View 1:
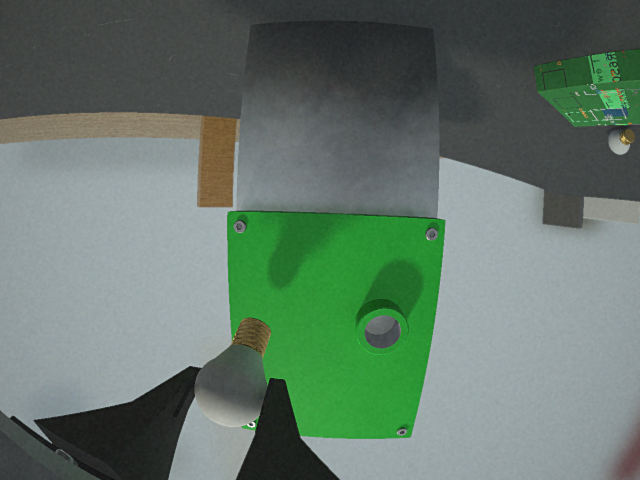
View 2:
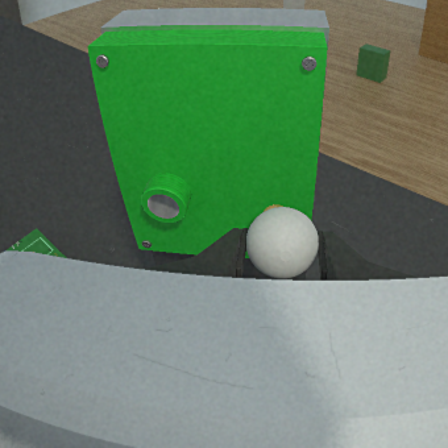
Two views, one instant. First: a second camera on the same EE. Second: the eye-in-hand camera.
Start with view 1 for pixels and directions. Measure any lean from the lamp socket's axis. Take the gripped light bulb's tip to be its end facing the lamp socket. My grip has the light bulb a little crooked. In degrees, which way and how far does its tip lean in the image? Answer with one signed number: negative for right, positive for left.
-2°
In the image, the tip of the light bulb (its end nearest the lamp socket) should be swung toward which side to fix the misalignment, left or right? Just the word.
left
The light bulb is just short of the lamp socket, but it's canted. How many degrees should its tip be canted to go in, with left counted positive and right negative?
+2°
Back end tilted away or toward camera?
away
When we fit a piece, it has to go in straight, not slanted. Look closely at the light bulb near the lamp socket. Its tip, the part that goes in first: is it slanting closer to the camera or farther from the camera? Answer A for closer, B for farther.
A
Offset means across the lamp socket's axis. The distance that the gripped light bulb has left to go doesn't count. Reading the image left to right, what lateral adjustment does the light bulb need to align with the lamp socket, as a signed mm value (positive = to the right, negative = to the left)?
+44.6 mm
